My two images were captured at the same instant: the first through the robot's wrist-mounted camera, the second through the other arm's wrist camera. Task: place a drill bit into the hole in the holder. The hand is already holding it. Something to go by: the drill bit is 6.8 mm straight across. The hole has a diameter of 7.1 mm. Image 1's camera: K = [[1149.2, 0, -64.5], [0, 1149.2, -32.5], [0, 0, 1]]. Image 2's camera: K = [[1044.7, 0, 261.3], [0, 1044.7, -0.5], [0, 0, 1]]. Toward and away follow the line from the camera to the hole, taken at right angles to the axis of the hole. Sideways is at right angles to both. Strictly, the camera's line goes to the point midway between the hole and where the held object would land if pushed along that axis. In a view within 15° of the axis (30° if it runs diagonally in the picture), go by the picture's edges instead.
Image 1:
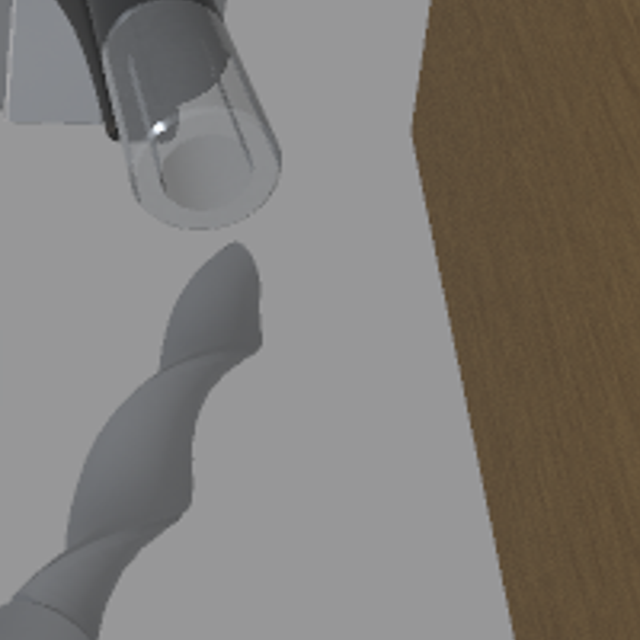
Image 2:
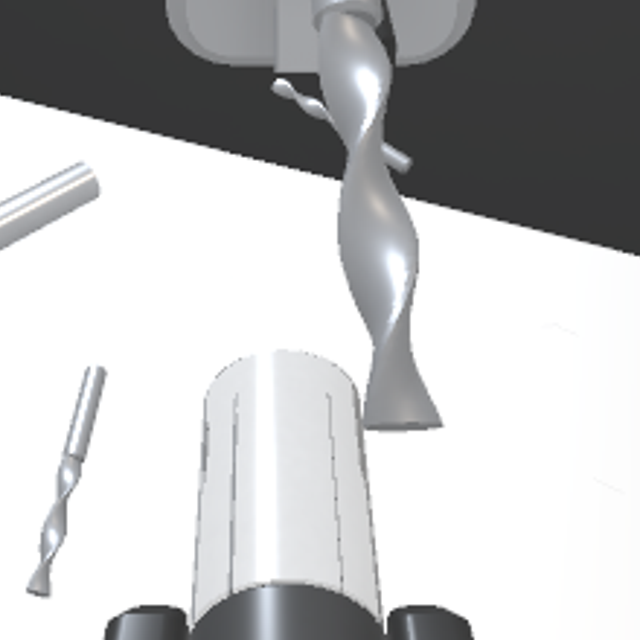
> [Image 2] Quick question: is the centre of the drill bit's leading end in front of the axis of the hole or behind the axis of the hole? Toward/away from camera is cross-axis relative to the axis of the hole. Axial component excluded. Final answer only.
behind

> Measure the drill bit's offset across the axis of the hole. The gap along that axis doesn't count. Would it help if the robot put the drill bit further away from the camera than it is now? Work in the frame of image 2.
No

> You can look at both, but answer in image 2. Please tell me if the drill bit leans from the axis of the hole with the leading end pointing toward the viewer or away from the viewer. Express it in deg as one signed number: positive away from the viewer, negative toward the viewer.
29

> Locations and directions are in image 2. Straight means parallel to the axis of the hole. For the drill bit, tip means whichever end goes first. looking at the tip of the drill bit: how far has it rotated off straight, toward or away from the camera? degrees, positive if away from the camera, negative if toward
+29°

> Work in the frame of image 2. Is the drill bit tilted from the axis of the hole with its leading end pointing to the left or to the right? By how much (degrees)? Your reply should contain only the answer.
1° right

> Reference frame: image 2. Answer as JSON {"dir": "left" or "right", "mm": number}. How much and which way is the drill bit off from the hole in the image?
{"dir": "right", "mm": 8.9}

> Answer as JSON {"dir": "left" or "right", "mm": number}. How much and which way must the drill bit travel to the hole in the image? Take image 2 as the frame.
{"dir": "left", "mm": 8.9}
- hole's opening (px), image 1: [206, 173]
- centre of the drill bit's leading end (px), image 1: [240, 279]
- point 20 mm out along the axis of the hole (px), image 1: [273, 372]
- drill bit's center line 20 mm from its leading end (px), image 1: [156, 443]
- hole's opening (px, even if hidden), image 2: [282, 403]
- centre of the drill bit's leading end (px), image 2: [403, 427]
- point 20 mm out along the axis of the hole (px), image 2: [278, 228]
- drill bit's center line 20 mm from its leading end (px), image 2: [370, 185]
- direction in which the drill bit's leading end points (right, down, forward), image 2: [0.07, 0.83, -0.56]
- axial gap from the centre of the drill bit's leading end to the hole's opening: 1.1 mm
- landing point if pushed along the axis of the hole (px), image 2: [404, 438]
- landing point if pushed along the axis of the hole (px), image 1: [237, 270]
